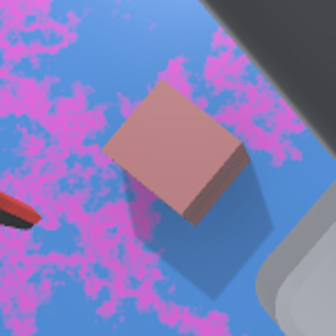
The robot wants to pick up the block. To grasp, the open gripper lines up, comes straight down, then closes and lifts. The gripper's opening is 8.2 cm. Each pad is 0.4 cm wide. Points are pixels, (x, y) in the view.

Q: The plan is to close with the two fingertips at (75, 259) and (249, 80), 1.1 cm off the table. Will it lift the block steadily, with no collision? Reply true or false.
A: true
